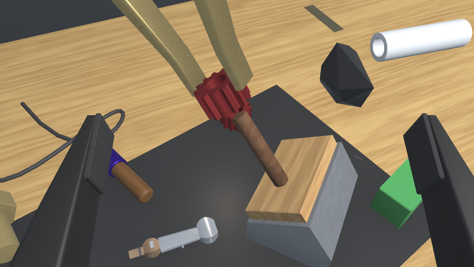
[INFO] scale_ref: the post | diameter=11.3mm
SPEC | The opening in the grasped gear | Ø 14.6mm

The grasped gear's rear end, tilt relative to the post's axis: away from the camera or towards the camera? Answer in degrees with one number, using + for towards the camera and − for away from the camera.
+2
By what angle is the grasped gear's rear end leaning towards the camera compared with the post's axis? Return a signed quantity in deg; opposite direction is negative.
+2
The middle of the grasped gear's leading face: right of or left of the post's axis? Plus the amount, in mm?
1.5 mm left
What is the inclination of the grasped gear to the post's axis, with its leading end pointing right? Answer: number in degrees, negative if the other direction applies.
-2
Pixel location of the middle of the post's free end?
[238, 115]
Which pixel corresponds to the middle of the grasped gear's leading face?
[228, 104]
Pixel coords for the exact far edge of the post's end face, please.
[237, 113]
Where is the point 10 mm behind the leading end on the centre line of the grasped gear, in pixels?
[221, 91]
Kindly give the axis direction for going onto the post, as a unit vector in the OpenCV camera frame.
[0.49, 0.73, 0.47]
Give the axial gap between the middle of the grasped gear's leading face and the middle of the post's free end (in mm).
10.1
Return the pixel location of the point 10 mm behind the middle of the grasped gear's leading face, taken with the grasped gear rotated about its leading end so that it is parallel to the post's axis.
[220, 91]
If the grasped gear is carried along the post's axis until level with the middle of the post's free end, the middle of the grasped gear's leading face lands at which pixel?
[236, 116]
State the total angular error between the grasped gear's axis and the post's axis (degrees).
3
